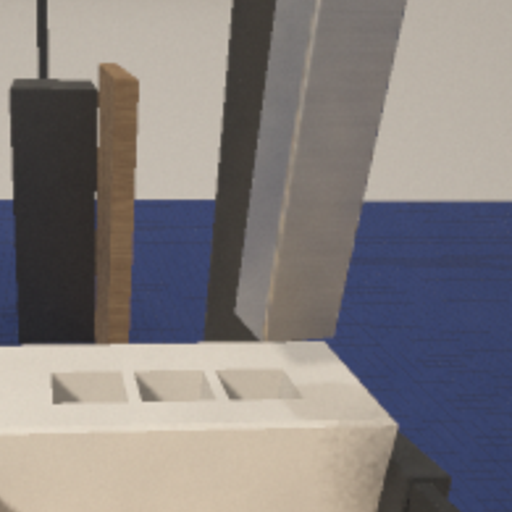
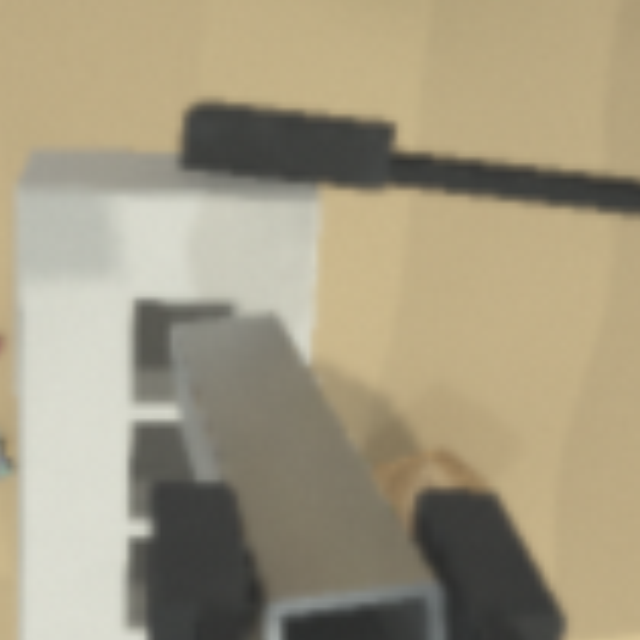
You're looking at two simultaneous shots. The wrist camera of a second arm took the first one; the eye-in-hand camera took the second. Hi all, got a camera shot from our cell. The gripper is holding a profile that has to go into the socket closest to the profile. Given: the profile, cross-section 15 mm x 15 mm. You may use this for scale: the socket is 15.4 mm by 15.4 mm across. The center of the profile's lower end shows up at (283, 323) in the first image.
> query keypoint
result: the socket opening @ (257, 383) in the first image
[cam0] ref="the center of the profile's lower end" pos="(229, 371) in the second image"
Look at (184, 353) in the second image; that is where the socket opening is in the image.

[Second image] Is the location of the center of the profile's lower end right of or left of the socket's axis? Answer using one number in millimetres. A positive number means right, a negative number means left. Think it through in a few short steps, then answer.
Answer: Leading end at (229, 371), socket at (184, 353)
Gap along the axis ≈ 15.5 mm
Pushed straight in, it lands at (224, 343)
Its miss has a component of 40.2 px right
Scale that way ≈ 6.93 px/mm
Offset = 40.2 / 6.93 = 5.8 mm
Answer: 5.8
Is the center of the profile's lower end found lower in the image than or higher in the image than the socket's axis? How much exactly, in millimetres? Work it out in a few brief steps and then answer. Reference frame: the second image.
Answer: Leading end at (229, 371), socket at (184, 353)
Gap along the axis ≈ 15.5 mm
Pushed straight in, it lands at (224, 343)
Its miss has a component of 10.1 px up in the image
Scale that way ≈ 6.78 px/mm
Offset = 10.1 / 6.78 = 1.5 mm
Answer: higher, 1.5 mm
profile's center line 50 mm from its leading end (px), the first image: (334, 29)
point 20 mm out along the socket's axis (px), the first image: (270, 291)
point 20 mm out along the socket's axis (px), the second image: (187, 391)
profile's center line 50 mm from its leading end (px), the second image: (280, 492)
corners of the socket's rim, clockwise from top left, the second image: (132, 299), (240, 302), (235, 406), (130, 403)
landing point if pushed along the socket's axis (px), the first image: (272, 395)
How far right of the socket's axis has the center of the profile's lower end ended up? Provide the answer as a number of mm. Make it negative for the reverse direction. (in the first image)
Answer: 3.4
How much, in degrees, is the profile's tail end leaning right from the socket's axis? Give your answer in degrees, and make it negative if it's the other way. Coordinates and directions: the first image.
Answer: 1
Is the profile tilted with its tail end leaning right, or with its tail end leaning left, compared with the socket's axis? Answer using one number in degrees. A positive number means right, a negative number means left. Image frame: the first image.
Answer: 1
